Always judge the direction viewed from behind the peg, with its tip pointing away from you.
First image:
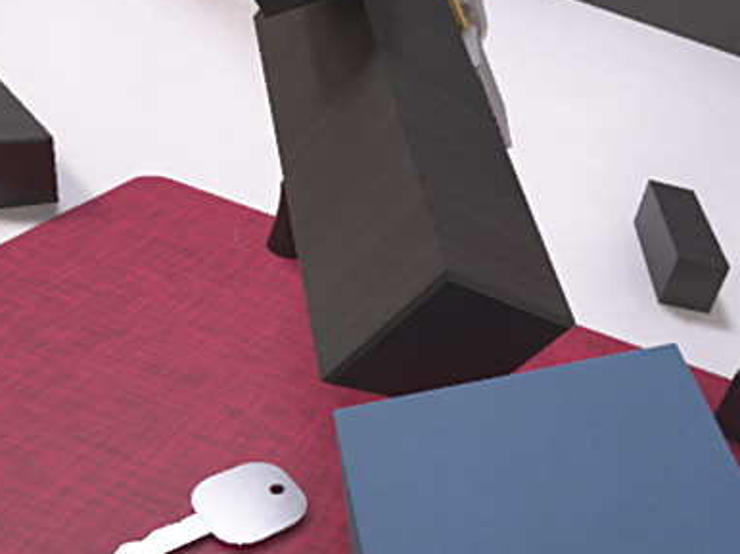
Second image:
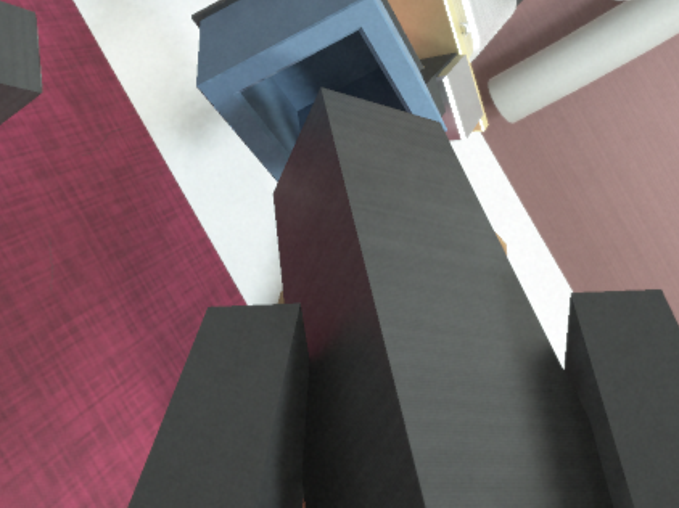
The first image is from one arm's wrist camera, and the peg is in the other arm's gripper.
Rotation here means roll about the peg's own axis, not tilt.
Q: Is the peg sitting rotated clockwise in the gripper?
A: yes
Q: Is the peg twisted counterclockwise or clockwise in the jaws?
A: clockwise
